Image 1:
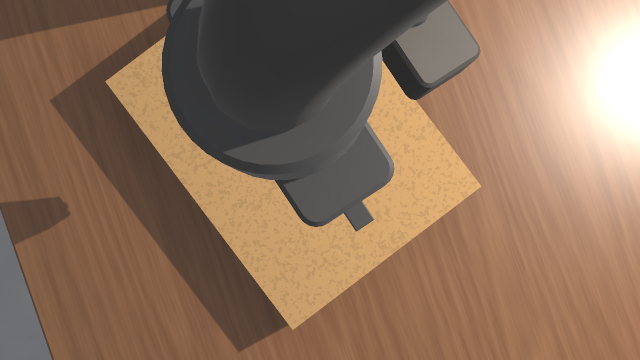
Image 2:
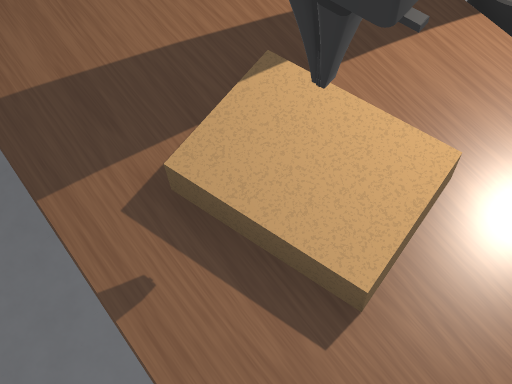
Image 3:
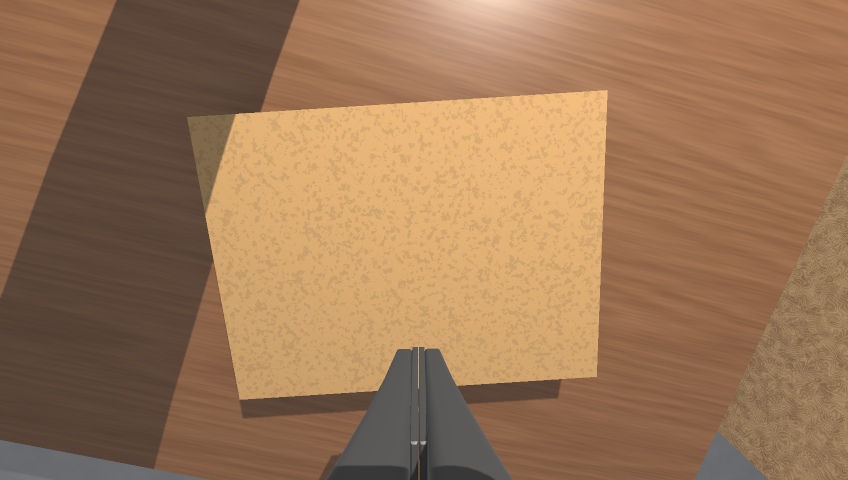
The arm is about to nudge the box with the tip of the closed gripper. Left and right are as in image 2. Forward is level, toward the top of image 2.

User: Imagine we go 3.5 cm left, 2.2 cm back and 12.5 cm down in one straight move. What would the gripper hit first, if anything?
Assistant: The box
